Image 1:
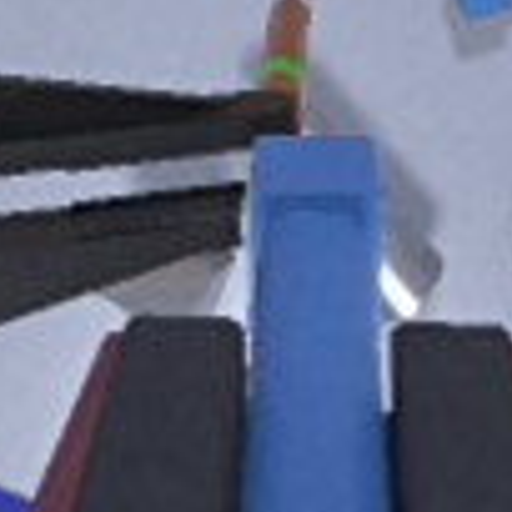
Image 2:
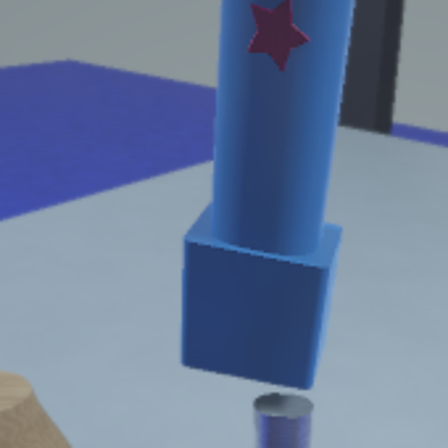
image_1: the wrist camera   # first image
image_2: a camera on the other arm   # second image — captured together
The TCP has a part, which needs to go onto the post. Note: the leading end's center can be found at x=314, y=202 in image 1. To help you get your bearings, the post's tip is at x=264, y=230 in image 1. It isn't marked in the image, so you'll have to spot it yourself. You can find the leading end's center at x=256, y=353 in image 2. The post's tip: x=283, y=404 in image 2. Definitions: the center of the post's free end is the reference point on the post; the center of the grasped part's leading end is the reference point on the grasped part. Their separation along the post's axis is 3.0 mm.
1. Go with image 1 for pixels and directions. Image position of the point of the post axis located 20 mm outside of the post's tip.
x=254, y=316

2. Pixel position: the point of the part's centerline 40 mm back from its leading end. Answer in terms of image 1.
x=315, y=447

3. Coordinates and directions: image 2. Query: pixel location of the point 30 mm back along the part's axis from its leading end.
x=284, y=44

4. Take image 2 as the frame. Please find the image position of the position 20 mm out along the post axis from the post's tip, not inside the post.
x=288, y=217

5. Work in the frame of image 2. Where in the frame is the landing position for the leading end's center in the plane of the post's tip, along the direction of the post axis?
x=256, y=377

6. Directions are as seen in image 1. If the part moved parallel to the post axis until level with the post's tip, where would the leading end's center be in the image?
x=315, y=192

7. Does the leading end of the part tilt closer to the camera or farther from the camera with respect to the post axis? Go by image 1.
Closer

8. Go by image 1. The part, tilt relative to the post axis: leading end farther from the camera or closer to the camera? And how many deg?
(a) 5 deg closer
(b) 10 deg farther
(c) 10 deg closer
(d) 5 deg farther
a

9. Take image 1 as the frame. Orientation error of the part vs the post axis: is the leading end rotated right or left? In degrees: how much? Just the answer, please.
Left, 1 deg

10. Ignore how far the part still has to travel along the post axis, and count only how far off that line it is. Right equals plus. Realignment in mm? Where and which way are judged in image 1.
-5.0 mm

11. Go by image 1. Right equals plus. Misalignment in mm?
5.0 mm

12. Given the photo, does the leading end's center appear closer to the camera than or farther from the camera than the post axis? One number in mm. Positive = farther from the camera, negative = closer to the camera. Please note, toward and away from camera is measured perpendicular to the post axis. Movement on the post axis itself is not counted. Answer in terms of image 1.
-4.4
